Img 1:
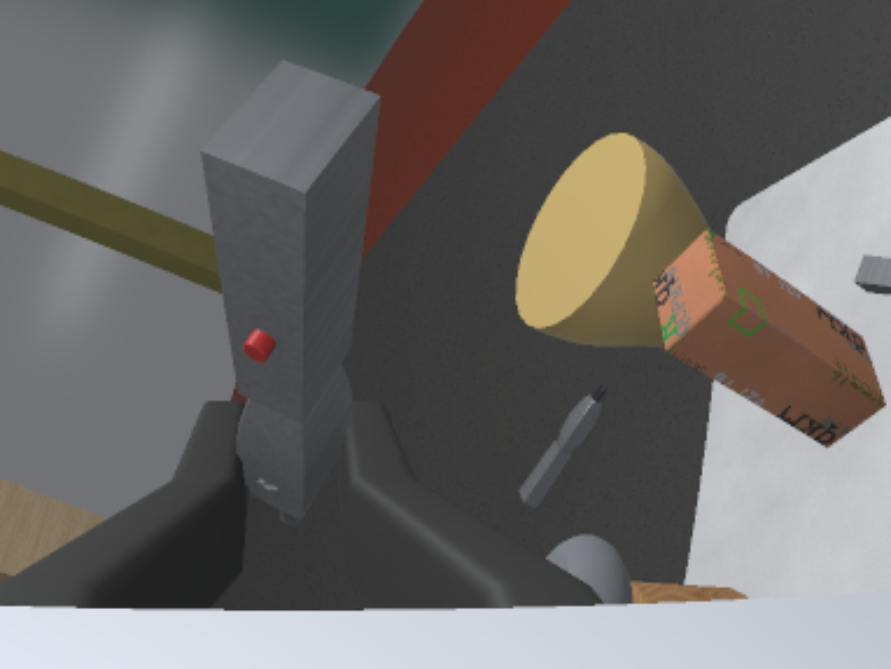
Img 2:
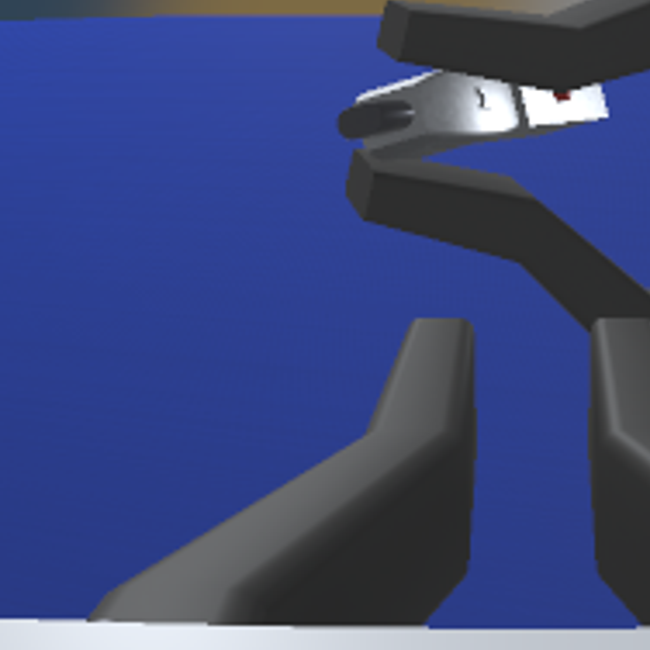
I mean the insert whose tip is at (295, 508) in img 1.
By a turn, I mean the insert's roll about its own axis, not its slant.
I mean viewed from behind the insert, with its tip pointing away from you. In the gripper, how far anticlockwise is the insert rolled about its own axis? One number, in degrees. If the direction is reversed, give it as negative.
-30
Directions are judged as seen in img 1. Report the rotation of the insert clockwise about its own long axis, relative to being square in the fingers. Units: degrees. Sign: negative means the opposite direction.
30
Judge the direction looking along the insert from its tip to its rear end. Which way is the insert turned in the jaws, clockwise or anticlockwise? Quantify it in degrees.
anticlockwise, 30°
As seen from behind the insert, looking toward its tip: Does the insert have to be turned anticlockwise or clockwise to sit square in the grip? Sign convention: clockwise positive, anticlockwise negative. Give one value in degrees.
-30
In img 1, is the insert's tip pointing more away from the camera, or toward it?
away
